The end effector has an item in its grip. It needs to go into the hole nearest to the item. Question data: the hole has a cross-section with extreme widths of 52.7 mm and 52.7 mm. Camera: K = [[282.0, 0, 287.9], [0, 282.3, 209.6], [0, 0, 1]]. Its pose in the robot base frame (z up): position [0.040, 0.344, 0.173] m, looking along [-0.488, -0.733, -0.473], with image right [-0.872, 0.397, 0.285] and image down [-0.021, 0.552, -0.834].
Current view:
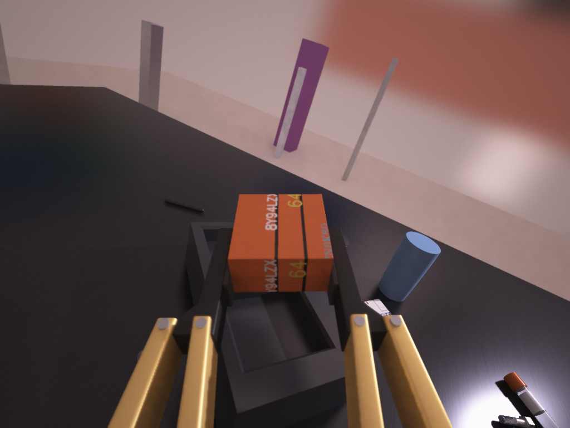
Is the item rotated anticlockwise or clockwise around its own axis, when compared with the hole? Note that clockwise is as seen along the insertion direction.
Clockwise
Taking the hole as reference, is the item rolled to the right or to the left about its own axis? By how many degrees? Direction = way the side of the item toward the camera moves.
21 degrees left
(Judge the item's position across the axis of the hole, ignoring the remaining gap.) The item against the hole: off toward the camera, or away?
away
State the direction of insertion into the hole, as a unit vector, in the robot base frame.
[0.00, 0.00, -1.00]
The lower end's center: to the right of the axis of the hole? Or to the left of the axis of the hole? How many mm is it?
8.8 mm left
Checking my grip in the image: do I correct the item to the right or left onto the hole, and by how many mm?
Right, 8.8 mm
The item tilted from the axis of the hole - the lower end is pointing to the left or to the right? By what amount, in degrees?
12 degrees right
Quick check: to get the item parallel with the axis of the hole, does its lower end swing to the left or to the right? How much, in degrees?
12 degrees left
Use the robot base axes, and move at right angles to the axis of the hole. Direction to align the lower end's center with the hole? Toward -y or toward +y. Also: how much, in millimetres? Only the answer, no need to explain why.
17.3 mm +y
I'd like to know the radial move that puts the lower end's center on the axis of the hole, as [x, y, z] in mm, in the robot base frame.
[2.1, 17.3, 0.0]
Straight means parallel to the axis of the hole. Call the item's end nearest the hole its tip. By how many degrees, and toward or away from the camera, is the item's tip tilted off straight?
15 degrees, away from the camera.
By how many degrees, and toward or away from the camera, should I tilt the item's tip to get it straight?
15 degrees, toward the camera.
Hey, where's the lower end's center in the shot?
(280, 255)
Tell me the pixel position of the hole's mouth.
(274, 315)
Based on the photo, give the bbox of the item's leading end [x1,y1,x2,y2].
[234, 226, 327, 292]
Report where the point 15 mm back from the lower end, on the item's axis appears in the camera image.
(280, 238)
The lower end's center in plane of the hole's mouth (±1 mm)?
No
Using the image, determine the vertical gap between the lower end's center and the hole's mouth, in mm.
31.6
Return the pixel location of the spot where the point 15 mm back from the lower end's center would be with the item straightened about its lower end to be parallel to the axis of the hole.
(287, 235)
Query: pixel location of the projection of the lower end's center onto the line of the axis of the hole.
(289, 277)
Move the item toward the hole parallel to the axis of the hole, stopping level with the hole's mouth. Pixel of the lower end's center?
(267, 292)
